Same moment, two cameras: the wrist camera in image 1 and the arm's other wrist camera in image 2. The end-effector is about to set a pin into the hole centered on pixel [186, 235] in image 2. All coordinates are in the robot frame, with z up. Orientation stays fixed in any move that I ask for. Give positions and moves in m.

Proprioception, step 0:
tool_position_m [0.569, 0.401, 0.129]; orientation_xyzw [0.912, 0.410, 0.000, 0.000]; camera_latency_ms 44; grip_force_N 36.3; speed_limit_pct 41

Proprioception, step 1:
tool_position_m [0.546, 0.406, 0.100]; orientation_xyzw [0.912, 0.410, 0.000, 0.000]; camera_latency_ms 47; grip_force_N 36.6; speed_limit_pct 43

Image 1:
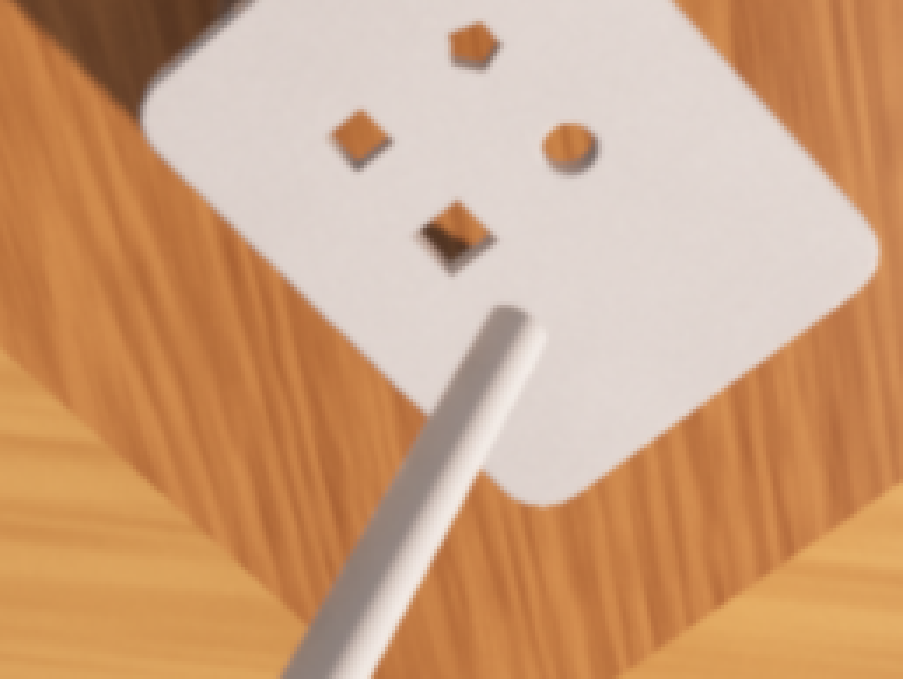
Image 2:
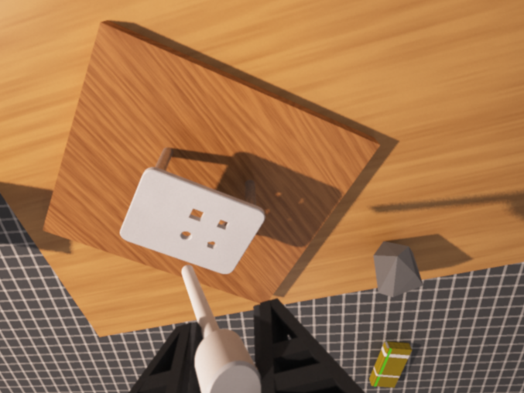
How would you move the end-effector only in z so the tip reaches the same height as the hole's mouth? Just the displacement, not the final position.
[0.000, 0.000, -0.022]
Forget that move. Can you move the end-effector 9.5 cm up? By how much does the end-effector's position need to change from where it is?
[0.000, 0.000, 0.095]
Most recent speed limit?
43%
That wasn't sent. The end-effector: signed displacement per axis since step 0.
[-0.023, 0.005, -0.029]
